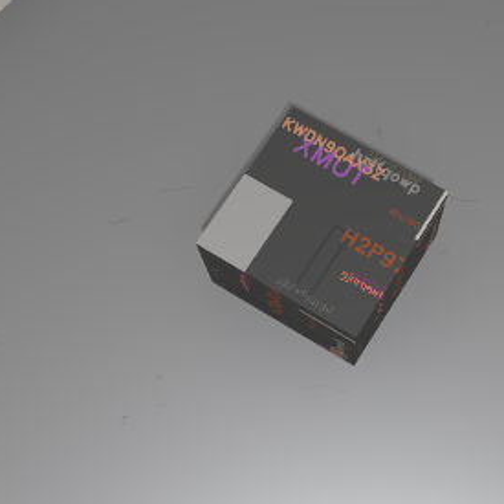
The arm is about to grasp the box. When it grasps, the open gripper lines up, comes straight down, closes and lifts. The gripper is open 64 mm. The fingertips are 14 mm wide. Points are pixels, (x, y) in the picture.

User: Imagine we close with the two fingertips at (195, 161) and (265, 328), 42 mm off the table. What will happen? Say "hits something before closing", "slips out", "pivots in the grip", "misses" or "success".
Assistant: misses
